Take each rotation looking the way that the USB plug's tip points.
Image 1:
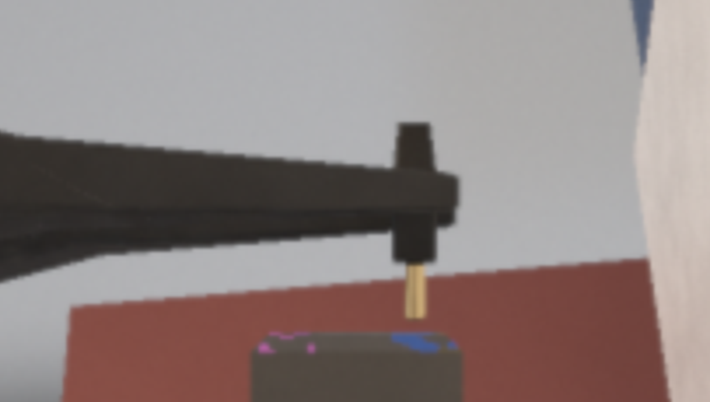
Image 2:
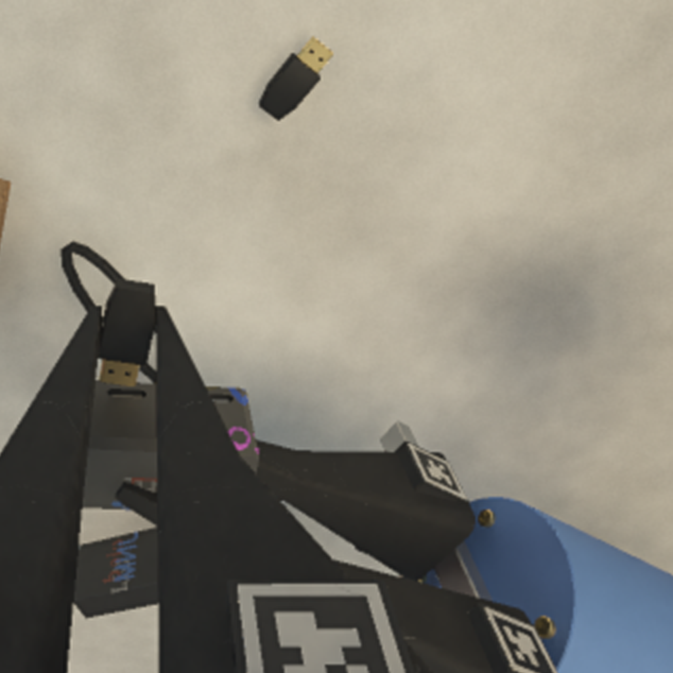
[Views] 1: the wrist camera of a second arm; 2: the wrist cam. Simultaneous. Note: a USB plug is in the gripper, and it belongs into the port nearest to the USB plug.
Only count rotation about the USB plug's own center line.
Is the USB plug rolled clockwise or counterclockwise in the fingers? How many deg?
0 degrees

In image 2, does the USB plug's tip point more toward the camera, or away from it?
Away
